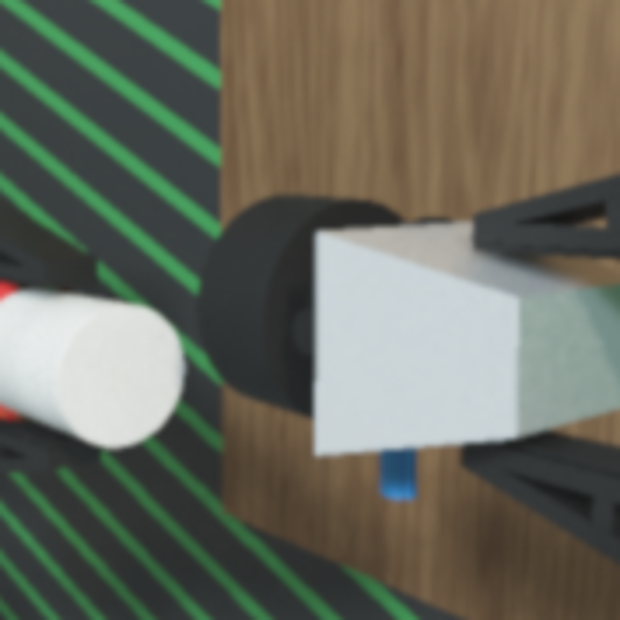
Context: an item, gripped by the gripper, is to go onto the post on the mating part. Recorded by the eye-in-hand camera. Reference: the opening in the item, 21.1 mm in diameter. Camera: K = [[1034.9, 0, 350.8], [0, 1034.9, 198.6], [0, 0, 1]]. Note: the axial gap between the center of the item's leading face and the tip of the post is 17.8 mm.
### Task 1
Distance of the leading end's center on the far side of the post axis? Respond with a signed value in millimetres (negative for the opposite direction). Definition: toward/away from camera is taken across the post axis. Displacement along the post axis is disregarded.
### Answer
11
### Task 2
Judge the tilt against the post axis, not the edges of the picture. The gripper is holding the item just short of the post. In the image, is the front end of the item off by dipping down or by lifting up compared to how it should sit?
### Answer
up
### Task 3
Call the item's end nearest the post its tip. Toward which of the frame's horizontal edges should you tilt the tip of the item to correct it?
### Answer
Toward the bottom edge
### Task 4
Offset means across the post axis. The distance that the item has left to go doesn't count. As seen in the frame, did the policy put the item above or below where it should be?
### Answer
Above
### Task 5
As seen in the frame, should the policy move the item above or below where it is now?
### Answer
Below
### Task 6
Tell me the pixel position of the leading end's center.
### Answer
[283, 298]
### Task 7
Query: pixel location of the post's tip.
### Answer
[123, 375]
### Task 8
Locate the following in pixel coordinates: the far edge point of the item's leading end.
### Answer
[357, 316]
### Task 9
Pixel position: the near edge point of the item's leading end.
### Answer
[199, 276]
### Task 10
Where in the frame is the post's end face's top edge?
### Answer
[139, 306]
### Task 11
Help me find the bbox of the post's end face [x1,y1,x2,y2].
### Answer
[58, 305, 183, 446]
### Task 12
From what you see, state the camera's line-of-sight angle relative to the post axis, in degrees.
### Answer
31°
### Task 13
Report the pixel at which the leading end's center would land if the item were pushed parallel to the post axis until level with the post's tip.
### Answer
[210, 287]
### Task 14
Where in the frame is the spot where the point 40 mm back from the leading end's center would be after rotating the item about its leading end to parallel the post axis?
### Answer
[513, 329]
